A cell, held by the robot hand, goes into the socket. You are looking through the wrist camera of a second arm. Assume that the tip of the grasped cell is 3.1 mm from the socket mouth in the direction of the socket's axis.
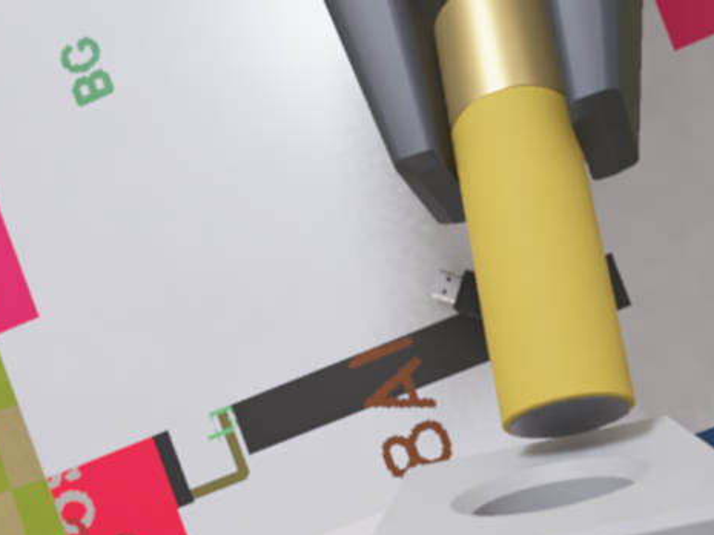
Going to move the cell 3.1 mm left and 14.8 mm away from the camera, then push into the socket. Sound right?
Not yet. That move goes the wrong way. Tilt the cell's tail end 25° toward the camera, pivoting on its tip. Move the cell 3.1 mm left and 14.8 mm toward the camera. Then push it straight in.
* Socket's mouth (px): (549, 484)
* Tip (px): (569, 419)
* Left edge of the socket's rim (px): (467, 500)
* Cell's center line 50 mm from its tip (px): (493, 23)
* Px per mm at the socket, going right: 11.2
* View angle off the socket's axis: 78°
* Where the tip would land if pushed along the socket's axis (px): (575, 448)
